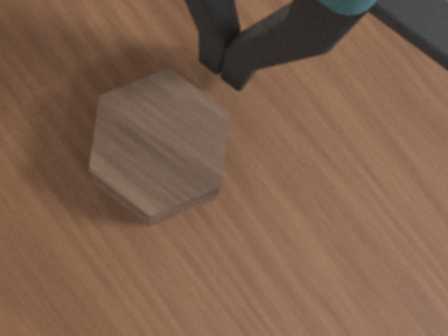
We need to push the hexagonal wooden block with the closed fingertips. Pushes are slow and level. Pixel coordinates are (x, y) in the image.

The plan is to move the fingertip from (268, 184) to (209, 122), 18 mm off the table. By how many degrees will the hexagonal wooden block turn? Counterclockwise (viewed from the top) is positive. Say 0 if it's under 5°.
30
